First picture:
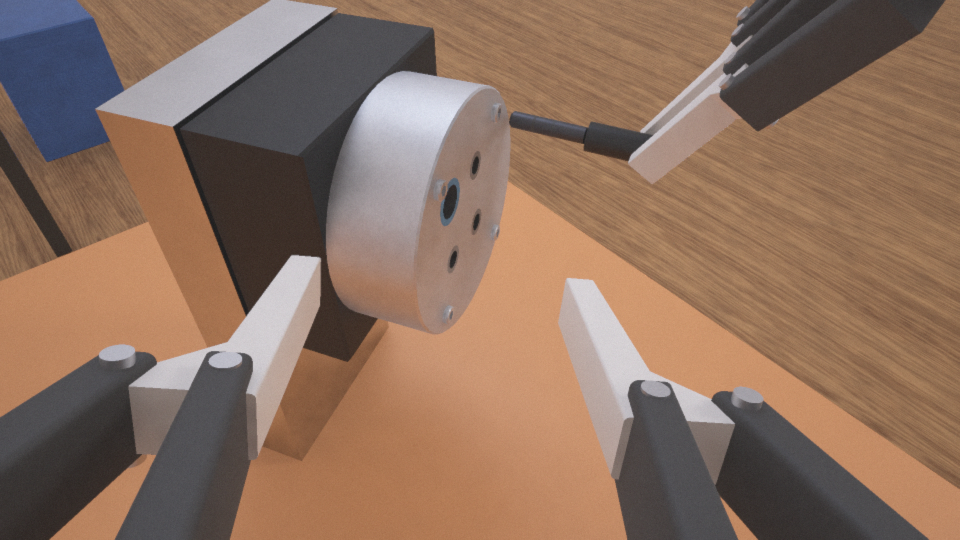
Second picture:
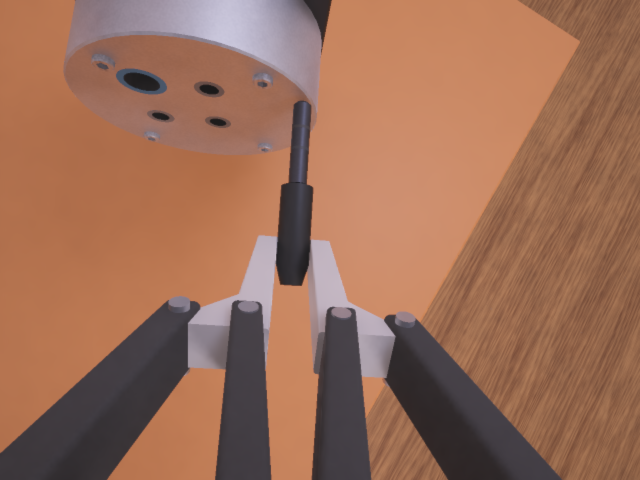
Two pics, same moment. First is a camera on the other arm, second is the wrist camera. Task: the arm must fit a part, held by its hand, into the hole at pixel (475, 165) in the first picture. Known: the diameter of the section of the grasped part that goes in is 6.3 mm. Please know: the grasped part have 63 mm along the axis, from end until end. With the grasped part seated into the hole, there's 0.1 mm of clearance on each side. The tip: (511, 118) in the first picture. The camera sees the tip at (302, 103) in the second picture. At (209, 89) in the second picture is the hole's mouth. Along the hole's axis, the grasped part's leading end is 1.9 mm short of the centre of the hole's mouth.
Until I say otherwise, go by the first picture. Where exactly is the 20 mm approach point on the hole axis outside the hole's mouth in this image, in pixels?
(530, 177)
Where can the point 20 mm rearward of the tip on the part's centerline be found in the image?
(561, 130)
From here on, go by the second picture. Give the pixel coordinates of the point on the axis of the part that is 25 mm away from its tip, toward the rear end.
(298, 172)
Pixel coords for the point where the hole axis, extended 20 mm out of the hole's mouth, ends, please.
(202, 144)
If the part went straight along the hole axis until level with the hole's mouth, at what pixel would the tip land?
(303, 98)
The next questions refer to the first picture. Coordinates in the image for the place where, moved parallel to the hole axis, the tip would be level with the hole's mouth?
(506, 117)
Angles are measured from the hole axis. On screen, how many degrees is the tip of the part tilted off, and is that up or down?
2°, up
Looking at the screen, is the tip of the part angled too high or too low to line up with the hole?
Too high
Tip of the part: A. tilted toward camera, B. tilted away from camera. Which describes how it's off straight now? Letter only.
A
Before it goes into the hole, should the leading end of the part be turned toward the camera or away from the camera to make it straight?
away
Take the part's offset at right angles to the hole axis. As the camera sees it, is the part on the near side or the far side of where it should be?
the far side
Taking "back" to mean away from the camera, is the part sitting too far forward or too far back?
too far back
